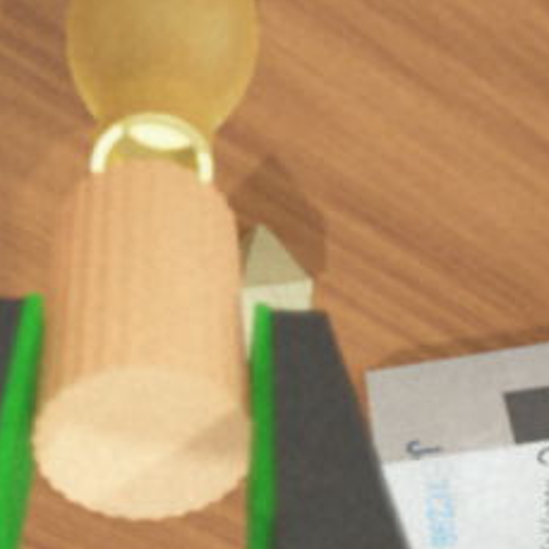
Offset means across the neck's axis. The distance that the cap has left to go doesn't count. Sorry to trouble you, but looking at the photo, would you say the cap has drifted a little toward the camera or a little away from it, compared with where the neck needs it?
toward

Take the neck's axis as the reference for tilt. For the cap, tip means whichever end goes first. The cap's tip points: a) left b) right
a

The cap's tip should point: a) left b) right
b
